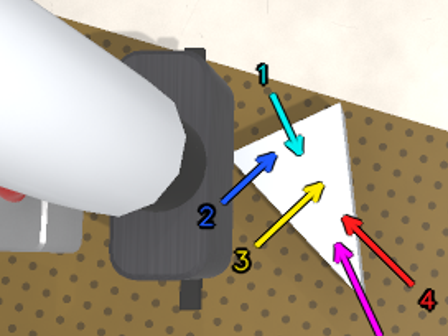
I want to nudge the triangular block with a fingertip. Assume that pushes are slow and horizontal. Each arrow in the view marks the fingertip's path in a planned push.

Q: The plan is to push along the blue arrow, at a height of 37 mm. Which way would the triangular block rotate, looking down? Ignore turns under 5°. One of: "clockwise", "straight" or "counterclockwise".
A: clockwise
